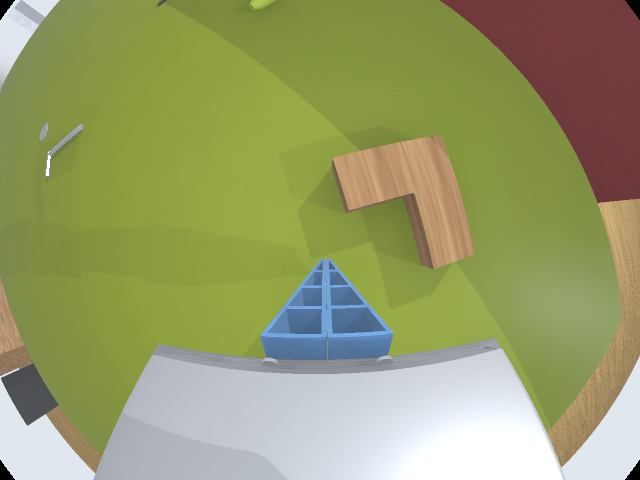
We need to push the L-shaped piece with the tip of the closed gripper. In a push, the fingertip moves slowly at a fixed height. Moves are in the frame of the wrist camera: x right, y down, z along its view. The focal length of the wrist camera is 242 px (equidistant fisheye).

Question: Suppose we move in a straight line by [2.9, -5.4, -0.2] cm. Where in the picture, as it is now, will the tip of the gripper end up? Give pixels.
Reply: [378, 171]

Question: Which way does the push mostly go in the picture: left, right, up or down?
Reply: up

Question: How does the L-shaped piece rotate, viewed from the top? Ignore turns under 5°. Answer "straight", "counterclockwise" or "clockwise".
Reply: clockwise
